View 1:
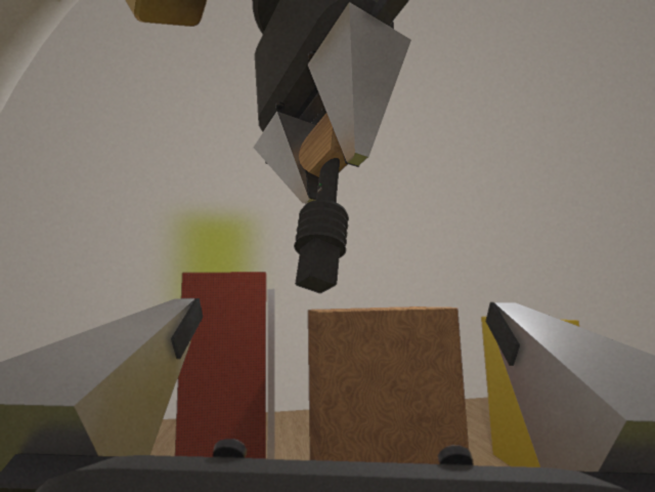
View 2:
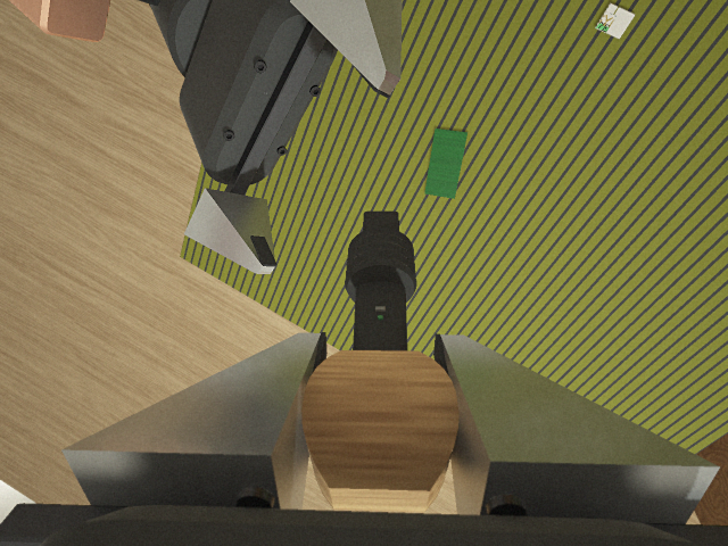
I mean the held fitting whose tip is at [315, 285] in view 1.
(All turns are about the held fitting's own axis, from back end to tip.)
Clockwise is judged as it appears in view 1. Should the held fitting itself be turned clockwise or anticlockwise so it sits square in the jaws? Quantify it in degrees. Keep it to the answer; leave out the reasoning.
0°
